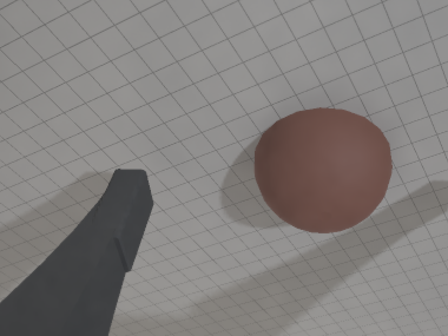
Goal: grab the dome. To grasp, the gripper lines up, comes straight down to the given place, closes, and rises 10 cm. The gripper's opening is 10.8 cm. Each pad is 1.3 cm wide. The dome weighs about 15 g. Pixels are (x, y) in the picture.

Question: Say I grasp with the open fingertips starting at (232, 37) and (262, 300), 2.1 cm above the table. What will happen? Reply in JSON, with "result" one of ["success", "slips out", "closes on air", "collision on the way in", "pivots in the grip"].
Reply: {"result": "closes on air"}
